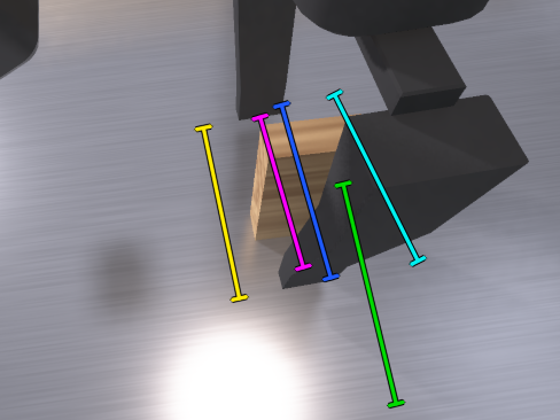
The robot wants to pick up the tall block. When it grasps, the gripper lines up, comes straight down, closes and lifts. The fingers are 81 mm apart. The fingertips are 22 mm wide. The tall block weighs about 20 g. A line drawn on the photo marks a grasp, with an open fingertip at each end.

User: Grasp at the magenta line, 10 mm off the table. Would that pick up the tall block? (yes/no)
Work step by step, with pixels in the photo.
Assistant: Open fingertips: (260, 117) and (303, 267)
Way in: clear.
The fingers overlap it by 56 mm from their tips.
Width at the pads: 13 mm
Once gripped, the pads press on it head-on.
Weight: about 20 g
Center of mass: (300, 185), 2 mm horizontally from the middle of where it's gripped
The pads can hold that.
Answer: yes
